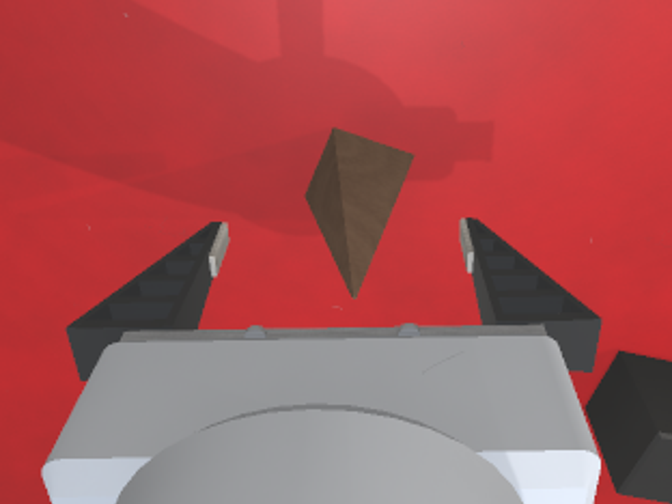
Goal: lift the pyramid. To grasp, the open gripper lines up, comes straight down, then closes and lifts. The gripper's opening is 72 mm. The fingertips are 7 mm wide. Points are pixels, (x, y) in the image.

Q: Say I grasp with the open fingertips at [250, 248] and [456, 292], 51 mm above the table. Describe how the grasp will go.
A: It's held firmly, and lifts cleanly.
